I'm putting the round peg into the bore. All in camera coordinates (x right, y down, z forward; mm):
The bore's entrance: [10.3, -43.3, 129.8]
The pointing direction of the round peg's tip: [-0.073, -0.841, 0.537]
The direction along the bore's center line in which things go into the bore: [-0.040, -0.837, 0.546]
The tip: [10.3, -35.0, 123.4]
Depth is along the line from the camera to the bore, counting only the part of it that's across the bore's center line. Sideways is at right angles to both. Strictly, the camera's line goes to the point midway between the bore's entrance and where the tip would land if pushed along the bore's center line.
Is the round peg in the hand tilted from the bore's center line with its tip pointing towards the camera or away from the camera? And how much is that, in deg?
1° towards
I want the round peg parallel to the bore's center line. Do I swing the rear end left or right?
Left
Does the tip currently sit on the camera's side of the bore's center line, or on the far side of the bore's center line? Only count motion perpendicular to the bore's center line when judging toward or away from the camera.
Camera's side
